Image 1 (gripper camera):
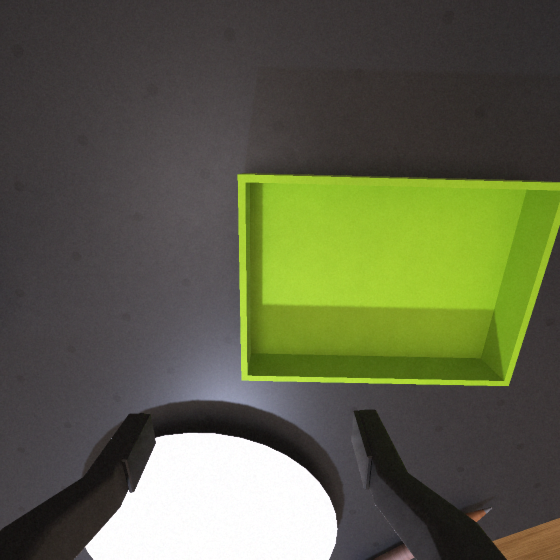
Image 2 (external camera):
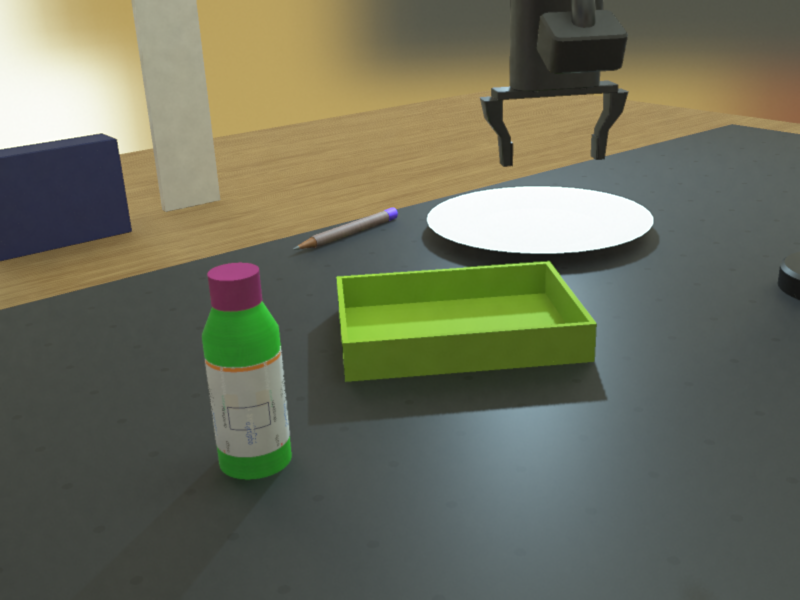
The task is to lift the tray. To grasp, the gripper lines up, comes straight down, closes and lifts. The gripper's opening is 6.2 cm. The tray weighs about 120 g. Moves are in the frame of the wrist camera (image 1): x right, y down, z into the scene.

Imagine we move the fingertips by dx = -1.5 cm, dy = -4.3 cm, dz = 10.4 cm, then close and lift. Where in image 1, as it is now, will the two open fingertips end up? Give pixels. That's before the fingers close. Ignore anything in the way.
(193, 285) and (291, 284)

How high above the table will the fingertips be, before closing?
1.7 cm

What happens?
It's held firmly, and lifts cleanly.
